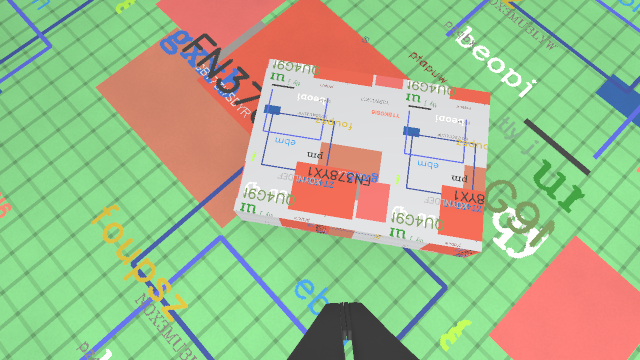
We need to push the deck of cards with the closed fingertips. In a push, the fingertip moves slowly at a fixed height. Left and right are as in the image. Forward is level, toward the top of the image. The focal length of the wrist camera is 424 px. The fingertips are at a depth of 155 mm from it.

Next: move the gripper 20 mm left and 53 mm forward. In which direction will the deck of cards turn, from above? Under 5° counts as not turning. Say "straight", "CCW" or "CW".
CW

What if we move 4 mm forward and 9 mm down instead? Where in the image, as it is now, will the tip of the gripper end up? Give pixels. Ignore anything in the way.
[342, 295]

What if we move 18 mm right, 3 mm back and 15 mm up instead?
[399, 314]
